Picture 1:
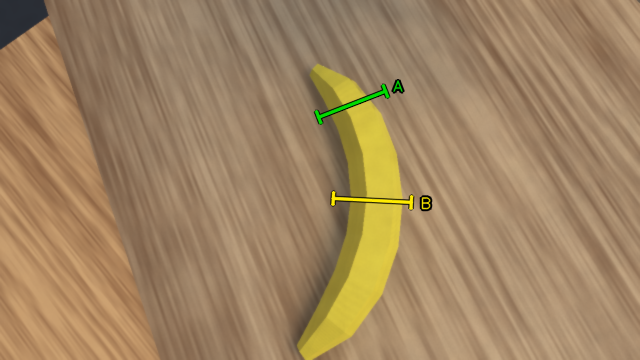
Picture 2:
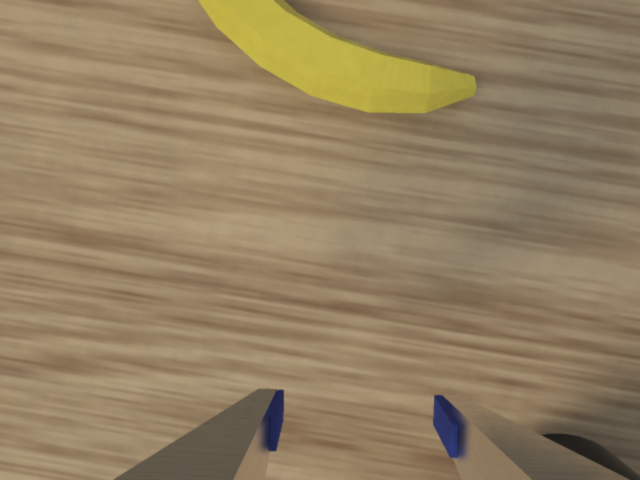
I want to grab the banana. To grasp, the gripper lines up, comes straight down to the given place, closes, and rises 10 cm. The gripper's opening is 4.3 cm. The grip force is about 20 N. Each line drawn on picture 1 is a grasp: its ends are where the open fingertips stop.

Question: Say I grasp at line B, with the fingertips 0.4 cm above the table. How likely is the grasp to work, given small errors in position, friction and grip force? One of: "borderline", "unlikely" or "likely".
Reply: likely
